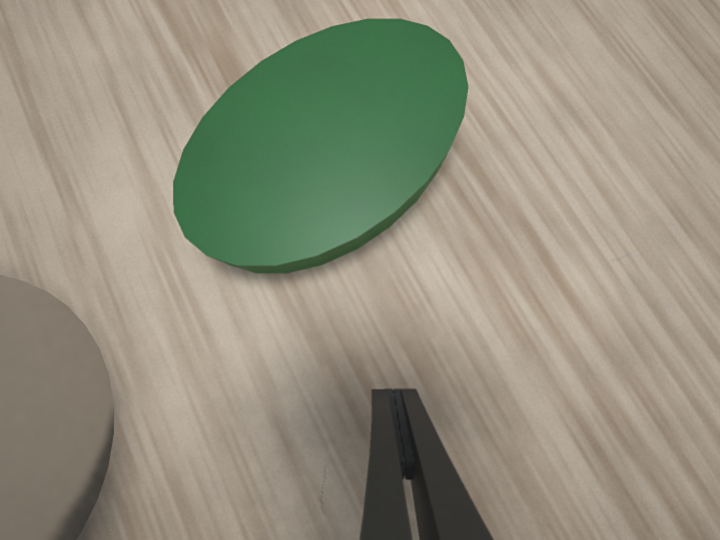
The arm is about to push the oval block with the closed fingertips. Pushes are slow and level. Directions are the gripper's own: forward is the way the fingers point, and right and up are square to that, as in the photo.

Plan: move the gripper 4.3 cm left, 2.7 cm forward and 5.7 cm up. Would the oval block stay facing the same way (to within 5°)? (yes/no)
no

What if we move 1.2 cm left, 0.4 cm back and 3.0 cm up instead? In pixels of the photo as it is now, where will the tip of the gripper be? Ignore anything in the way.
(352, 314)
